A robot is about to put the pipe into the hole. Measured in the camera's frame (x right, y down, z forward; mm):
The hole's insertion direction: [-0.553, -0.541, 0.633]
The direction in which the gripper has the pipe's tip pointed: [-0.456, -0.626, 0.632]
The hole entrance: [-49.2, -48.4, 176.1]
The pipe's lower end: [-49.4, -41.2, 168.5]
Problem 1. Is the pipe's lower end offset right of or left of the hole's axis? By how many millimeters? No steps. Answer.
5.9 mm left
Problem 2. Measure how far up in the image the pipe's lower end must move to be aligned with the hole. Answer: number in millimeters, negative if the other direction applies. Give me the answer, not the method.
0.5
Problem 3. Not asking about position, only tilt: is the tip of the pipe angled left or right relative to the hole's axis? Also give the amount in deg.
6 deg right
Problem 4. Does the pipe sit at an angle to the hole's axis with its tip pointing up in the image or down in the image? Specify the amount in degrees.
4 deg up
